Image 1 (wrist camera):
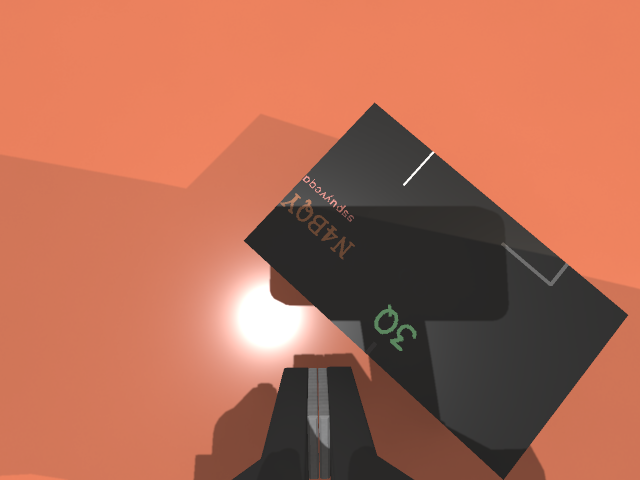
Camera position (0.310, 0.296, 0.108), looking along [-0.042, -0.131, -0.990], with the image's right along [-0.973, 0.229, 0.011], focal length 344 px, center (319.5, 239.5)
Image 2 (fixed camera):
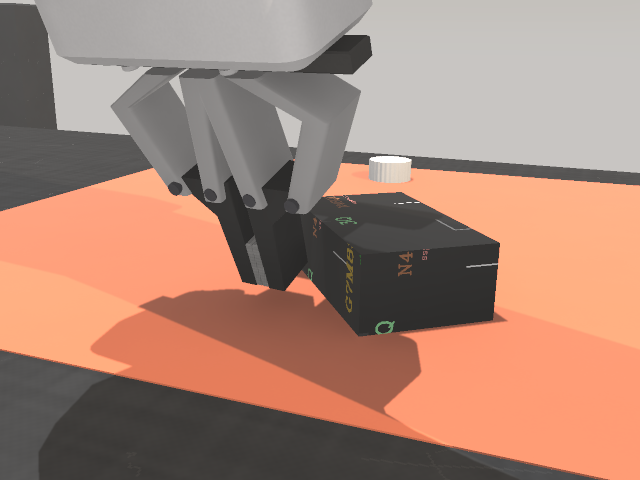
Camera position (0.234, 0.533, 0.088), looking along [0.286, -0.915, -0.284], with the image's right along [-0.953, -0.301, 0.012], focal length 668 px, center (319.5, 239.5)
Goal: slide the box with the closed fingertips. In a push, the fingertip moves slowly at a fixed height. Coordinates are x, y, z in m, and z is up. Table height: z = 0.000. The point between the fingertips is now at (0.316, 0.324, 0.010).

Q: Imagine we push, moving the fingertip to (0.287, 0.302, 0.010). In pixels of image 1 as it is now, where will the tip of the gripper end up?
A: (400, 290)

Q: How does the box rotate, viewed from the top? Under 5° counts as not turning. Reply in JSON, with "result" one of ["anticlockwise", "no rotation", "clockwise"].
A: {"result": "no rotation"}

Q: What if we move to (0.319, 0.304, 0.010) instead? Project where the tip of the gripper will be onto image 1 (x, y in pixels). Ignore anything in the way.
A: (291, 323)
